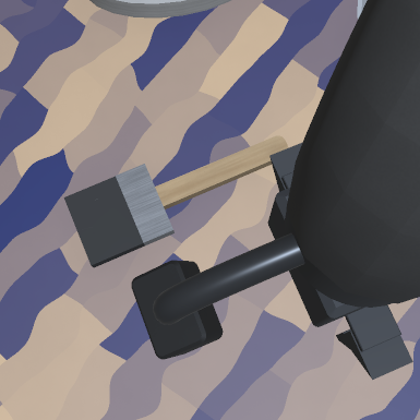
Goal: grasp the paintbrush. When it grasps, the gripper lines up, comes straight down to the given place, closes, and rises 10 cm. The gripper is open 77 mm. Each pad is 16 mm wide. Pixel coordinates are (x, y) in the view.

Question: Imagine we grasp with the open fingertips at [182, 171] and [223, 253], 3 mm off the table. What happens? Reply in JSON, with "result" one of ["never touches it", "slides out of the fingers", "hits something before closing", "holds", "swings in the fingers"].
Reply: {"result": "holds"}
